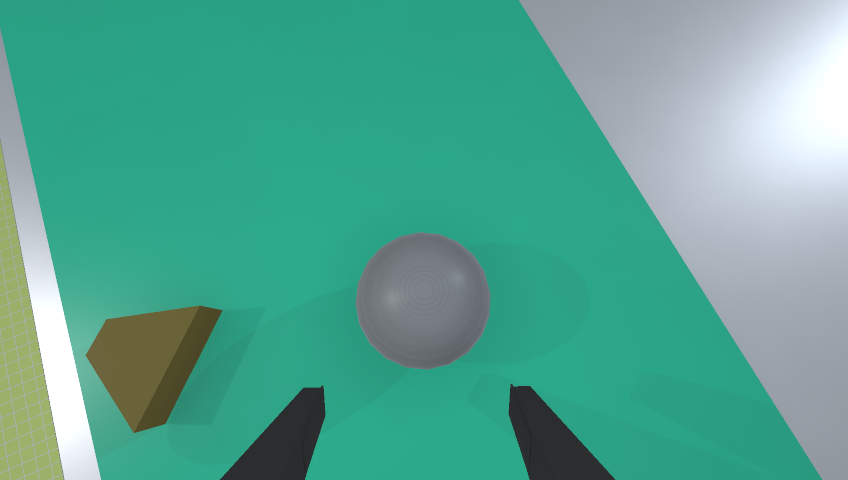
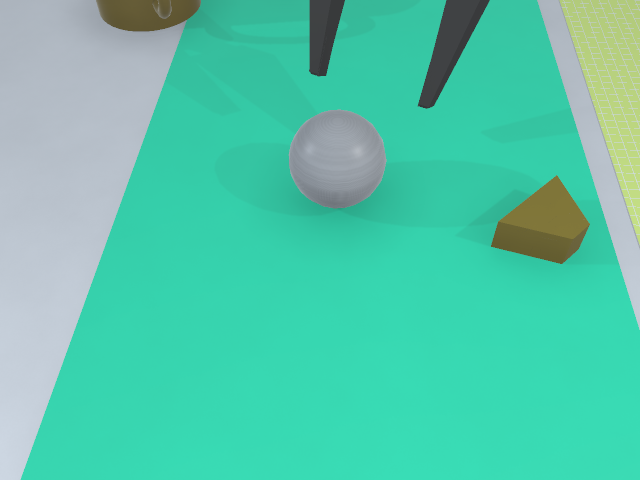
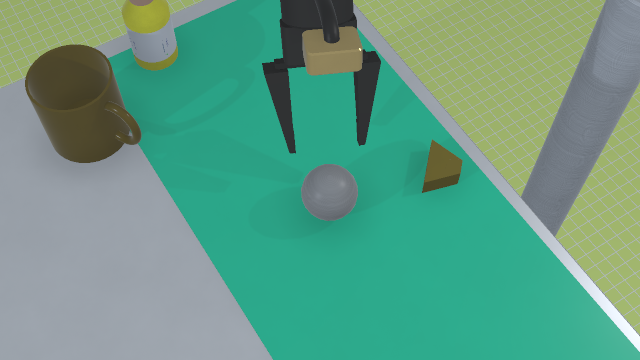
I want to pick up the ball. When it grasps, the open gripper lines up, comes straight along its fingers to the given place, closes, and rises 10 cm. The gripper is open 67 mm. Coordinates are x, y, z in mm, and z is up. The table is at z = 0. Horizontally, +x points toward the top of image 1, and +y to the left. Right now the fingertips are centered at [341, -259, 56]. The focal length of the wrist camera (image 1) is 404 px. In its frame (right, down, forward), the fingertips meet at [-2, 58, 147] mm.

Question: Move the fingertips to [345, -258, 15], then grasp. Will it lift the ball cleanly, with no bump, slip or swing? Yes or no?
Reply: No
